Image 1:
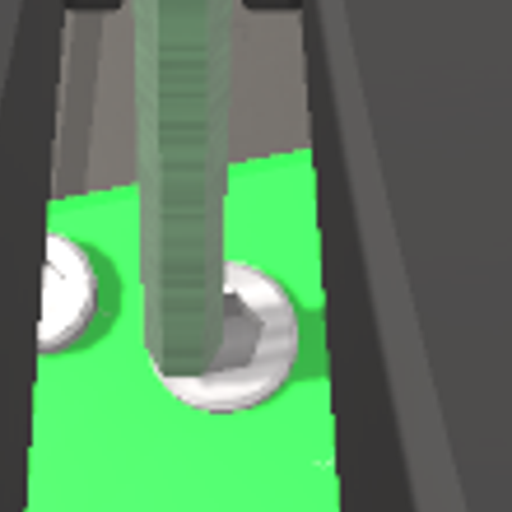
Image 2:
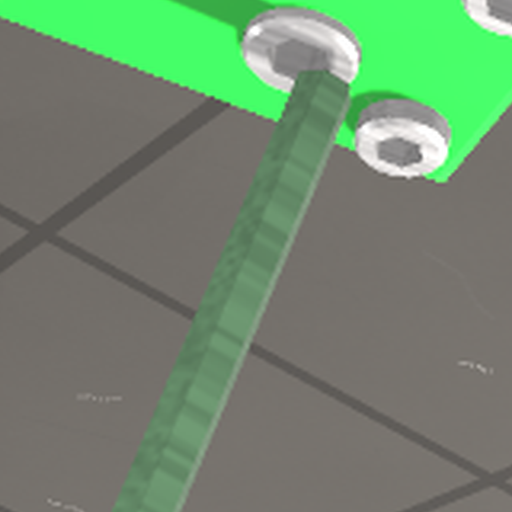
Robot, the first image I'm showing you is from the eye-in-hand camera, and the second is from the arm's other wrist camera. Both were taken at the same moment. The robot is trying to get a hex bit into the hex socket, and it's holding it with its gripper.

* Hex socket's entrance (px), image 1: (221, 332)
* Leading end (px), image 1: (182, 345)
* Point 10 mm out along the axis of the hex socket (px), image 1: (205, 285)
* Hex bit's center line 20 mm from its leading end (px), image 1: (182, 187)
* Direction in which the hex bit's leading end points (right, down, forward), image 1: [0.00, 0.55, 0.84]
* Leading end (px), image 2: (326, 84)
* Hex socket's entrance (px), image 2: (298, 61)
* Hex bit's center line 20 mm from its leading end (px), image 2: (220, 335)
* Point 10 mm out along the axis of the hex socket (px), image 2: (268, 182)
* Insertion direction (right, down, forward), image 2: [0.25, -0.91, 0.34]
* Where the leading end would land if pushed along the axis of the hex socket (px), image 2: (330, 67)
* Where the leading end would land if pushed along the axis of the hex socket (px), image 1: (185, 351)
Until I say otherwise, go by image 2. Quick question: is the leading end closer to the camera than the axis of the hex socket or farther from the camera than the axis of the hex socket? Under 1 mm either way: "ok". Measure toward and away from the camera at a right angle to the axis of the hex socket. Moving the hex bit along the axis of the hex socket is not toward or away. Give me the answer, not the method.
ok
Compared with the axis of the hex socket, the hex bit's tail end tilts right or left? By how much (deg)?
8° left
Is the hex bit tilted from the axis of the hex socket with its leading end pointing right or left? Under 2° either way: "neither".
Right
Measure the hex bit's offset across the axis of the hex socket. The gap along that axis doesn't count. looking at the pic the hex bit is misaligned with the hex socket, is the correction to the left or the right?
to the left
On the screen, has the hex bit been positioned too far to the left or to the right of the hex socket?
It has been positioned too far to the right.
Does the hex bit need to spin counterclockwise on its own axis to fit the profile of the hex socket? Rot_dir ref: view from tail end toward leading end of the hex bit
Yes
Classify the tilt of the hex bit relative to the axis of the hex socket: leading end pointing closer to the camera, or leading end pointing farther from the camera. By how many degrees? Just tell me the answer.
6° closer
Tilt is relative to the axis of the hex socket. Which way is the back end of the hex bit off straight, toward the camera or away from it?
Away from the camera, by 6°.
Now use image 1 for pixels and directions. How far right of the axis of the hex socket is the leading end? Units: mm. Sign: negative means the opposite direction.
-2
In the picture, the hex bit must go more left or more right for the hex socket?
More right
